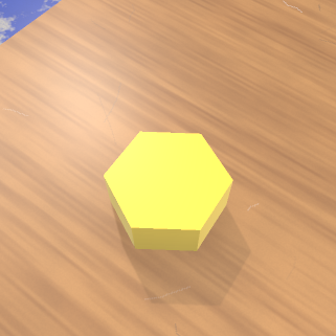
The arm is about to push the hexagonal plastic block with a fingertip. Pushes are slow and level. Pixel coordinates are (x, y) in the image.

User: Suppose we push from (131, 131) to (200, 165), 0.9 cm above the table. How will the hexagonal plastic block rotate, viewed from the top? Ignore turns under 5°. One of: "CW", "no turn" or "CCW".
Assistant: CW
